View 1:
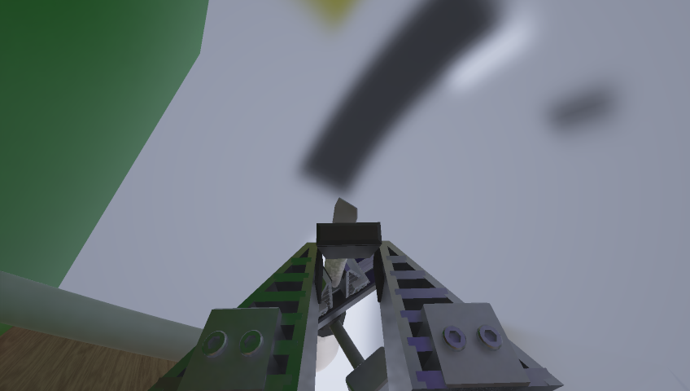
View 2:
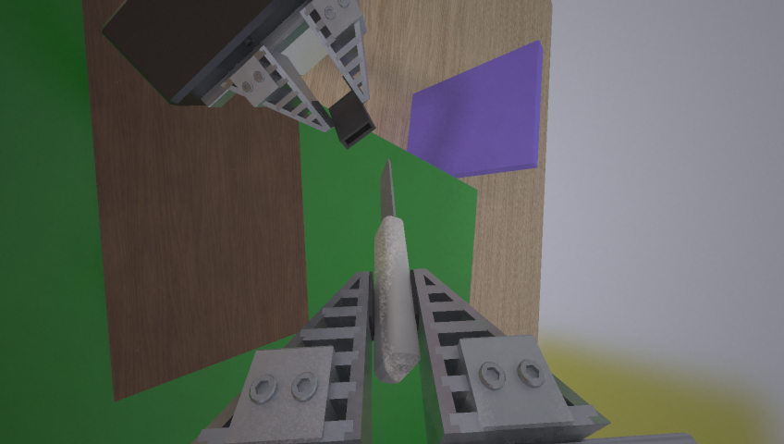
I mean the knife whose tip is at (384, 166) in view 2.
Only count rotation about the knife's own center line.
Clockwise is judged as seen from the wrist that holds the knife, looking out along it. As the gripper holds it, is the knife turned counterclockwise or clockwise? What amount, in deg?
clockwise, 23.0°
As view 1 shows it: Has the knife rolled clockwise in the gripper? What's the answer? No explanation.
no
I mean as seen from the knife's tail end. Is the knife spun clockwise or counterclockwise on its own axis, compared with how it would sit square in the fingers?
clockwise
